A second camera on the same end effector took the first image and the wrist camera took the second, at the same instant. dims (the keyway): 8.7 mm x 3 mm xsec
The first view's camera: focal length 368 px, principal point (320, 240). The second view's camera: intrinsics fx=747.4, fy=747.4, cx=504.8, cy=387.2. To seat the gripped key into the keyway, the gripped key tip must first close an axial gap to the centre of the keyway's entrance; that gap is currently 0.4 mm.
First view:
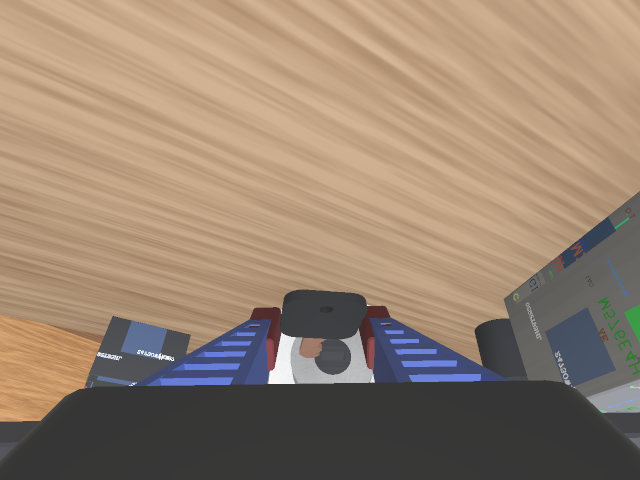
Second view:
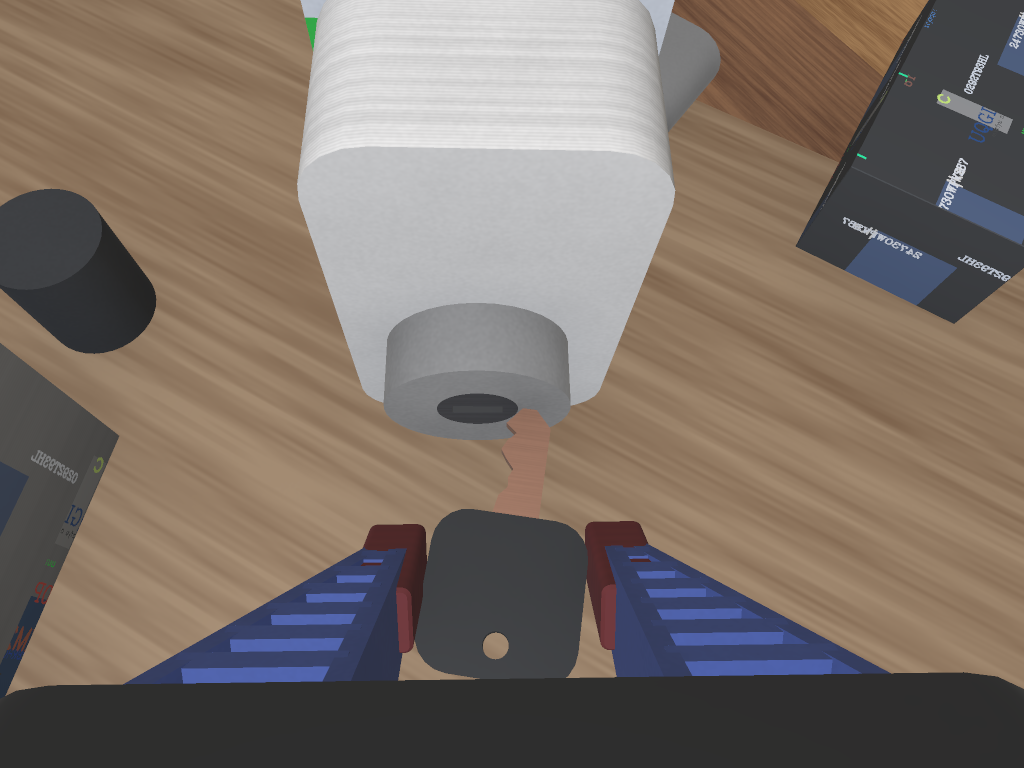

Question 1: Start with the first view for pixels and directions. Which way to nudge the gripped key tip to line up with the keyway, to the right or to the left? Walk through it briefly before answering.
Tip at (308, 355), keyway at (332, 356)
Gap along the axis ≈ 0.4 mm
Pushed straight in, it lands at (308, 355)
Its miss has a component of 23.8 px to the left
Scale that way ≈ 2.67 px/mm
Offset = 23.8 / 2.67 = 8.9 mm
Answer: right
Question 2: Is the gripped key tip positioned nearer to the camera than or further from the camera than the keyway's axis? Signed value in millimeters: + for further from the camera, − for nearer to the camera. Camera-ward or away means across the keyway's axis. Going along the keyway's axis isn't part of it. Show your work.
The first view: tip at (308, 355), keyway at (332, 356)
The second view: tip at (529, 411), keyway at (477, 409)
Let g be the gap along the axis, d the offset away from the first view's camera, and s the offset to the right in the first view
s ≈ -8.9 mm
In the first view it looks -0.3 mm out along the axis: 0.35 g + 0.93 d + 0.08 s = -0.3
In the second view it looks 0.3 mm out along the axis: 0.93 g + 0.37 d + 0.01 s = 0.3
Solving: g = 0.3 mm, d = 0.3 mm
Answer: 0.3
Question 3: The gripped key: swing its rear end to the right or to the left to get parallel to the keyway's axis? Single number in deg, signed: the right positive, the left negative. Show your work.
Tip at (308, 355)
30 mm back along its center line: (321, 317)
If it were straight, that would be at (306, 319)
The difference has a component of 15.3 px to the right
At about 3.22 px/mm, that's 15.3 / 3.22 = 4.8 mm
Its rear end leans asin(4.8 / 30) = 9° that way, so its tip points to the left
Answer: -9
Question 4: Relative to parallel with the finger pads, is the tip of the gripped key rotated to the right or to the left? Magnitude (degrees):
9 degrees left
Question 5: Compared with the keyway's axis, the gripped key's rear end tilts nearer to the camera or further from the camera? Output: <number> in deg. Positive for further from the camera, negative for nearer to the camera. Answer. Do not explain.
1
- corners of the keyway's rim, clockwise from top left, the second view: (451, 405), (503, 406), (502, 412), (452, 412)
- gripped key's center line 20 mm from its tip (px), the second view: (512, 526)
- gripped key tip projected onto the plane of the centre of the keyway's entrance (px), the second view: (529, 409)
